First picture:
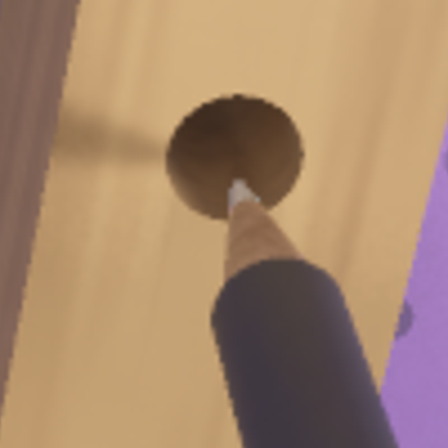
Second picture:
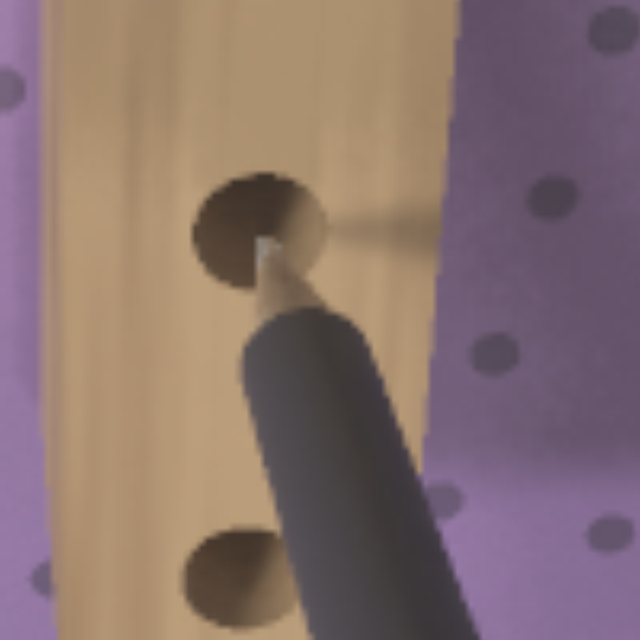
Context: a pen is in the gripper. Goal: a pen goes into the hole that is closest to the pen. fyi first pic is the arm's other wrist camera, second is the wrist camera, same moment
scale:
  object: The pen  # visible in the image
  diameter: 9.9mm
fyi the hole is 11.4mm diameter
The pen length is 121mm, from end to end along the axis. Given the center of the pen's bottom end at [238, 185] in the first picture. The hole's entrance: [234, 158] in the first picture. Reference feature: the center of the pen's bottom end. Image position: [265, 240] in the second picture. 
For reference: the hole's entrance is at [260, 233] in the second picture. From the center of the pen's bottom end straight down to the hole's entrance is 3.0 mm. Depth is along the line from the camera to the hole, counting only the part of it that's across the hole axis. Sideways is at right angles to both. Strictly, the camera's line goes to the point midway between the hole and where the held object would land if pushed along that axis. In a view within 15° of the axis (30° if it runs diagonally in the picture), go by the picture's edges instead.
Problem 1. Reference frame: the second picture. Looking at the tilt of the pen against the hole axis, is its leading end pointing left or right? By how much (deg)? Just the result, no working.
Left, 1.8°
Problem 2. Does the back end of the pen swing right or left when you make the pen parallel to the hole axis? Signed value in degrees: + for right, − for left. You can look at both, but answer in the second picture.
-1.8
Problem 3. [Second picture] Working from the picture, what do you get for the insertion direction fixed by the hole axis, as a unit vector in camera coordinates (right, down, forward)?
[0.03, -0.41, 0.91]
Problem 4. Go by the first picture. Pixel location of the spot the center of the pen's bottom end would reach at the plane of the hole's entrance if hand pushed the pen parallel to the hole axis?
[231, 169]
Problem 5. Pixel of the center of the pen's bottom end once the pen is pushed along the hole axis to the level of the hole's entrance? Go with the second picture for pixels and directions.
[261, 222]
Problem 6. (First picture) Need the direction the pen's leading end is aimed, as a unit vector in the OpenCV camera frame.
[0.01, -0.37, 0.93]
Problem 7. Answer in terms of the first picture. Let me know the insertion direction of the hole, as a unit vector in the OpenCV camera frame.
[-0.02, -0.33, 0.94]
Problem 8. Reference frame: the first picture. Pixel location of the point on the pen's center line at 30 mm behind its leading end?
[301, 390]
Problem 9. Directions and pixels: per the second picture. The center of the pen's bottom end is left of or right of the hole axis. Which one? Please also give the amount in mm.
0 mm
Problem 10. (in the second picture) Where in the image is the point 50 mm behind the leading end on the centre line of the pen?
[383, 609]
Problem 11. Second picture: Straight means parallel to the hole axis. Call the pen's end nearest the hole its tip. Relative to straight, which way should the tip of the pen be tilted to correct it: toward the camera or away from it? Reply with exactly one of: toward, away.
toward
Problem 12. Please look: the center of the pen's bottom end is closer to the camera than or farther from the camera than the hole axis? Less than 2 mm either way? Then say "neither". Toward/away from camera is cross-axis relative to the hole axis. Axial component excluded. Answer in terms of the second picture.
neither
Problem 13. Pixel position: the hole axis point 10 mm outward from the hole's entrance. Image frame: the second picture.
[275, 295]
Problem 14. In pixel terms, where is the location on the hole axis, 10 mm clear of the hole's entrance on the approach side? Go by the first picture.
[256, 213]
